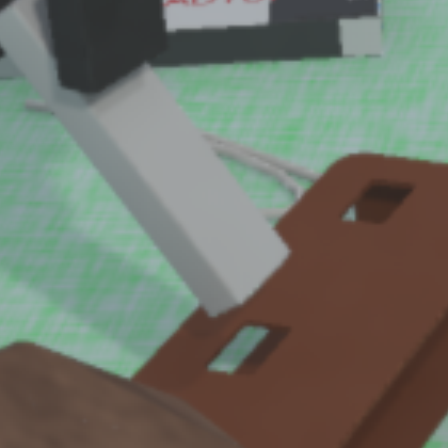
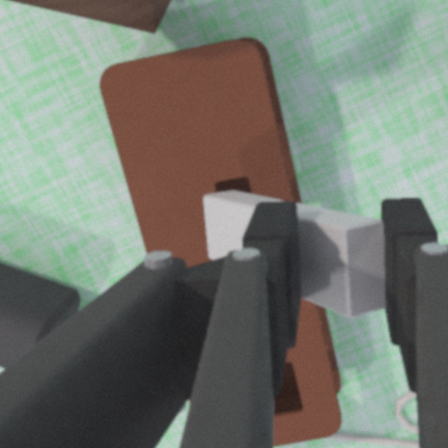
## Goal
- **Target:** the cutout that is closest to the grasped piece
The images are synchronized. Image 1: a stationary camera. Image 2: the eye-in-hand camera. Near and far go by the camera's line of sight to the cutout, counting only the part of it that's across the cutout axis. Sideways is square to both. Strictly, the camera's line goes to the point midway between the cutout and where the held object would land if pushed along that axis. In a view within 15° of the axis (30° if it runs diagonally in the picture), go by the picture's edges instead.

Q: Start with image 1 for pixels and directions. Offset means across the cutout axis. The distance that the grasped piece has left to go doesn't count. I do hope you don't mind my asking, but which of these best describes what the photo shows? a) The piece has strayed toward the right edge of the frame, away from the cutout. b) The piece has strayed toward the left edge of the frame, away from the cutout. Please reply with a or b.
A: a
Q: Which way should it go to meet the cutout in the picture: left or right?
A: Left
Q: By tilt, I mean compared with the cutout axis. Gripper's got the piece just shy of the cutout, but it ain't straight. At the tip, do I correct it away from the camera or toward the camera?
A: Away
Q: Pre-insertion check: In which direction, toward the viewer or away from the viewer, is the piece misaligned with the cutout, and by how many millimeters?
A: Toward the viewer, 1.4 mm
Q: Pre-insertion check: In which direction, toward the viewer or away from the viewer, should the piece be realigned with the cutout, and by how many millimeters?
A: Away from the viewer, 1.4 mm
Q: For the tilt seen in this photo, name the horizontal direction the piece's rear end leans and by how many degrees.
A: Left, 30°
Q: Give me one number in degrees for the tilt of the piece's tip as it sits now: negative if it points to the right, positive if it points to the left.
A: -30°
